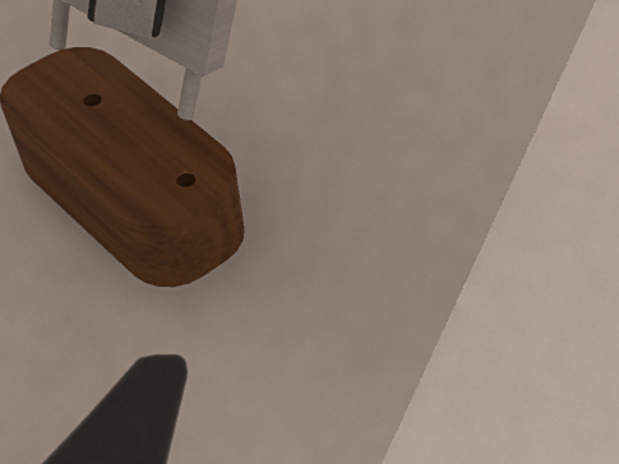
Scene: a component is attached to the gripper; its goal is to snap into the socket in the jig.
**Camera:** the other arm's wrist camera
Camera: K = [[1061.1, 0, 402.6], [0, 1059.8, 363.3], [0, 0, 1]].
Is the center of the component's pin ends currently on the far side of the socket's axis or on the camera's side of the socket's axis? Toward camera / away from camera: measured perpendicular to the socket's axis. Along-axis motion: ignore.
far side
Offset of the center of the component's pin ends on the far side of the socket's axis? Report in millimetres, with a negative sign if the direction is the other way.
8
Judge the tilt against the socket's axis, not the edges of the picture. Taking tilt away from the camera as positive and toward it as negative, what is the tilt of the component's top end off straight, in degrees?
+10°
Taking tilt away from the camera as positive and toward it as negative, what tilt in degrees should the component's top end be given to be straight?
-10°
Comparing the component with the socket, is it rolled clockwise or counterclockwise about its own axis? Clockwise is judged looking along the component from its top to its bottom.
counterclockwise
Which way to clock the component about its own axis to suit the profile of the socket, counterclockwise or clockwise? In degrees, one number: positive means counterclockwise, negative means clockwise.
-16
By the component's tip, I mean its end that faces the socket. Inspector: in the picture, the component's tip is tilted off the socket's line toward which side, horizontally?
Left
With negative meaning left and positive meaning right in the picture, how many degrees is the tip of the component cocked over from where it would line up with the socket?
-19°
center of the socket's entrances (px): x=137, y=138
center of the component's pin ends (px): x=120, y=81
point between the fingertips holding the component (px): x=132, y=1
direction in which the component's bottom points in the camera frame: [-0.29, 0.72, 0.63]
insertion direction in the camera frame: [-0.03, 0.56, 0.83]
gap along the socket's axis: 12 mm
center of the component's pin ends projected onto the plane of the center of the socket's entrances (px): x=129, y=117
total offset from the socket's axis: 8 mm
